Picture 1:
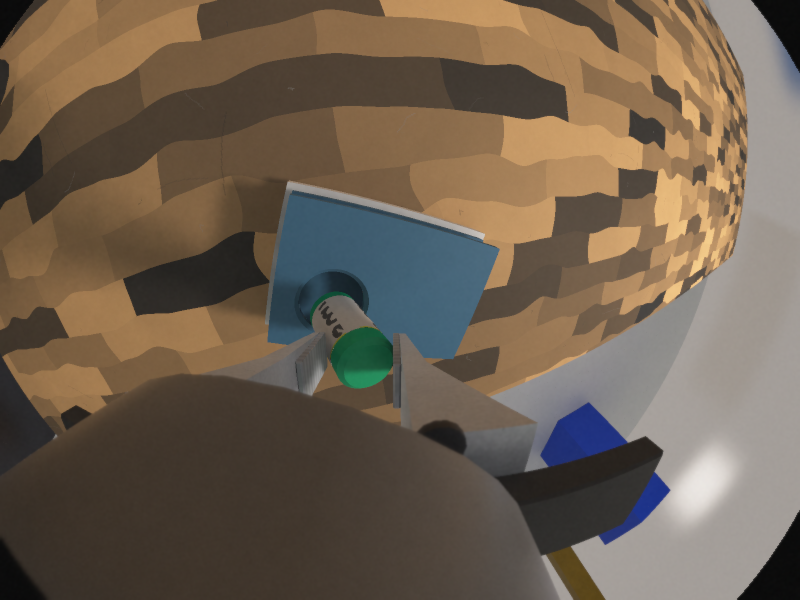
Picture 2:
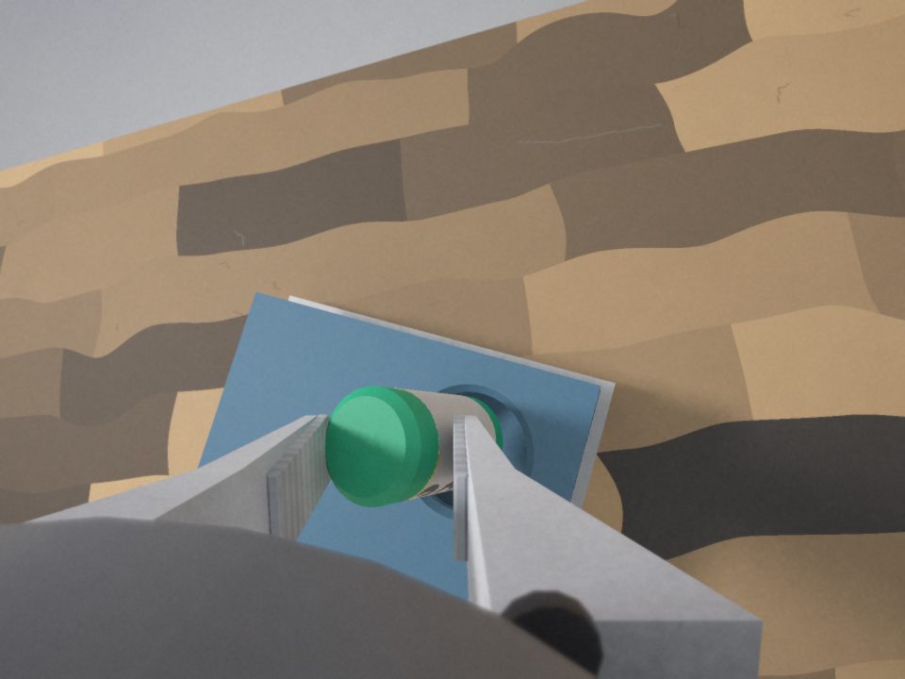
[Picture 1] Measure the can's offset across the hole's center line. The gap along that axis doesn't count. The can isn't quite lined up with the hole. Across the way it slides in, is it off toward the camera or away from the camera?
away
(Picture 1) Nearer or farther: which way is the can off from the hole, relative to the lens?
Farther
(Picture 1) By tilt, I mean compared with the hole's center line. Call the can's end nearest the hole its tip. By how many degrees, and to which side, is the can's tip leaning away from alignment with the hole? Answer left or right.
12 degrees, left
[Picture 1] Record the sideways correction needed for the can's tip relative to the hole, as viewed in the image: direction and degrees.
Right, 12°
